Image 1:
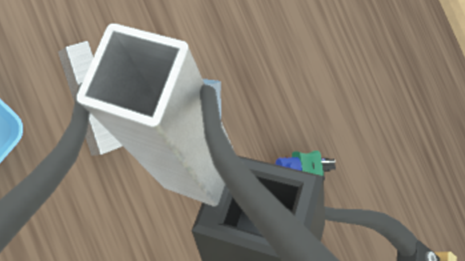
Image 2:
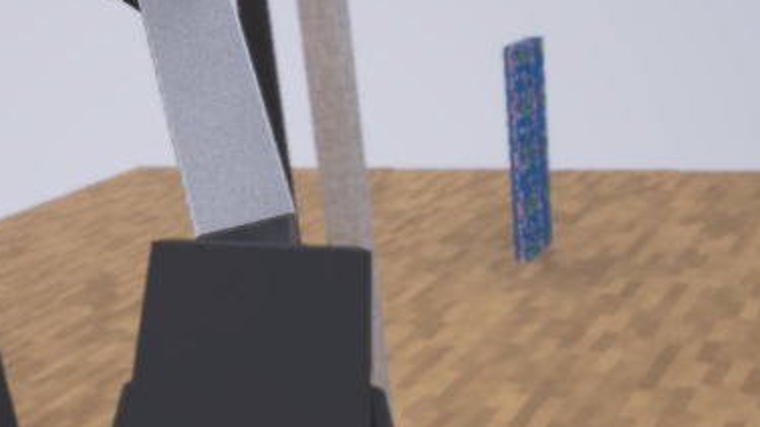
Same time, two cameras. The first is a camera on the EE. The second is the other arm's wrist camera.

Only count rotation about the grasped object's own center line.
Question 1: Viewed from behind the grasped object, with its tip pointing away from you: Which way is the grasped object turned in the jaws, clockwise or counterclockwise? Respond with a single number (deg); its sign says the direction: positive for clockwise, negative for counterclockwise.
20
